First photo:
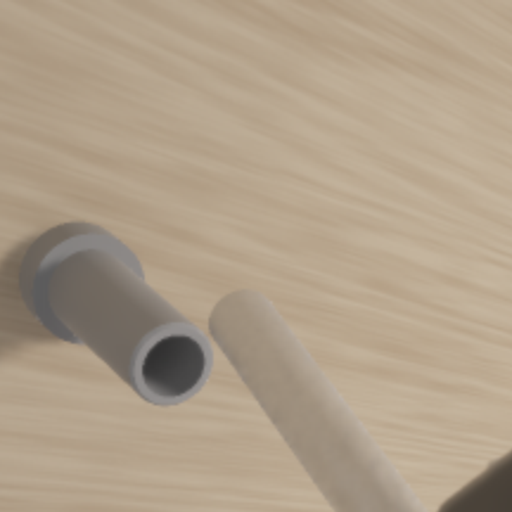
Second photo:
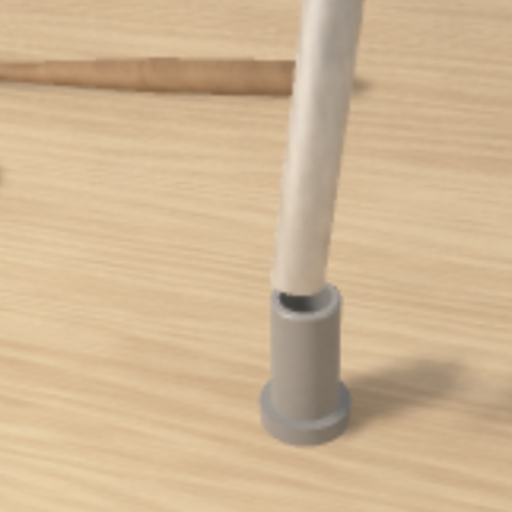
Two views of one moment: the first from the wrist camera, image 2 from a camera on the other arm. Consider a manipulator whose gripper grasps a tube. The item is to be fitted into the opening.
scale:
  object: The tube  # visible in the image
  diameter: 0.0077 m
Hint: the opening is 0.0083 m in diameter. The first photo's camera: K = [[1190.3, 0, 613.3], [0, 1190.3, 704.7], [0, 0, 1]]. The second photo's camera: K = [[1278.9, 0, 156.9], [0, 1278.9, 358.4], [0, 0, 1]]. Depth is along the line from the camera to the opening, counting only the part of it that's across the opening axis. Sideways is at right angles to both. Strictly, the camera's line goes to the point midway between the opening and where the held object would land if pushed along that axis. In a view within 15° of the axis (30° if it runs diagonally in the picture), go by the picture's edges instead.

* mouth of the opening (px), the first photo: (174, 366)
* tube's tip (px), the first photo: (241, 319)
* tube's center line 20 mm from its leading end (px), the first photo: (319, 426)
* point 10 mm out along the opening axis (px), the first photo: (216, 405)
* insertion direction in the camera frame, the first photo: [-0.68, -0.59, 0.44]
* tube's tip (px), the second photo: (297, 282)
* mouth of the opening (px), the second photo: (305, 296)
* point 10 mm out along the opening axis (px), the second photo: (305, 244)
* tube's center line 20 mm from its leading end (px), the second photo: (313, 153)
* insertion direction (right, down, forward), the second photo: [0.07, 0.76, 0.64]
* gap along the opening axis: 11.4 mm
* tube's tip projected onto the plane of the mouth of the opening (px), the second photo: (297, 343)
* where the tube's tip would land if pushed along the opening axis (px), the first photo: (189, 276)
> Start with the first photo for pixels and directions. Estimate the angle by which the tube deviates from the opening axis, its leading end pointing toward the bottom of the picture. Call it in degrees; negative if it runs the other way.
-10
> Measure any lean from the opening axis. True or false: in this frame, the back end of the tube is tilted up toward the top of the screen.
False
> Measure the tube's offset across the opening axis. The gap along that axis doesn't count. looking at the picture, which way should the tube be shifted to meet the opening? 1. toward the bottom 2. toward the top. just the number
1
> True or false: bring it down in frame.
True
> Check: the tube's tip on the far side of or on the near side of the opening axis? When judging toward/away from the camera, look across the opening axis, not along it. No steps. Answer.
near side
